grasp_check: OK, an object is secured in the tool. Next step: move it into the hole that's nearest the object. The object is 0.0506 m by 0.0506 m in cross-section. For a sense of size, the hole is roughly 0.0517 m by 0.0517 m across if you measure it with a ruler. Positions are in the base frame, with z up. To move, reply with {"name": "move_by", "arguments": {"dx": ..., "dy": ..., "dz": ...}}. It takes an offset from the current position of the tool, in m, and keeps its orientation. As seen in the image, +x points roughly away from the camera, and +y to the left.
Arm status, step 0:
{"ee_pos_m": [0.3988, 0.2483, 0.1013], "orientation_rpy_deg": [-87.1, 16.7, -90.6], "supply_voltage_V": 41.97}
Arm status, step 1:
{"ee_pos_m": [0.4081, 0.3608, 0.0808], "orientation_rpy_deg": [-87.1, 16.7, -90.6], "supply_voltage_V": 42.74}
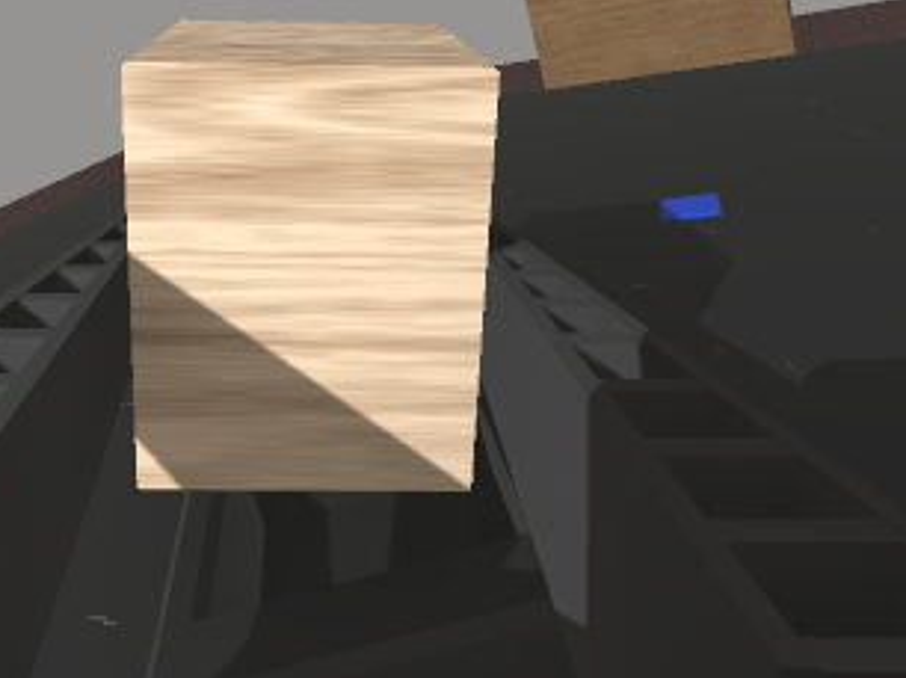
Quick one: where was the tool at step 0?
[0.3988, 0.2483, 0.1013]

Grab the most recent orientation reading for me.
[-87.1, 16.7, -90.6]

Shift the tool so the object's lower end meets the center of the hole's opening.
{"name": "move_by", "arguments": {"dx": -0.0011, "dy": -0.0053, "dz": -0.0148}}

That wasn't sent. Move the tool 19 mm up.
{"name": "move_by", "arguments": {"dx": 0.0000, "dy": 0.0000, "dz": 0.0190}}
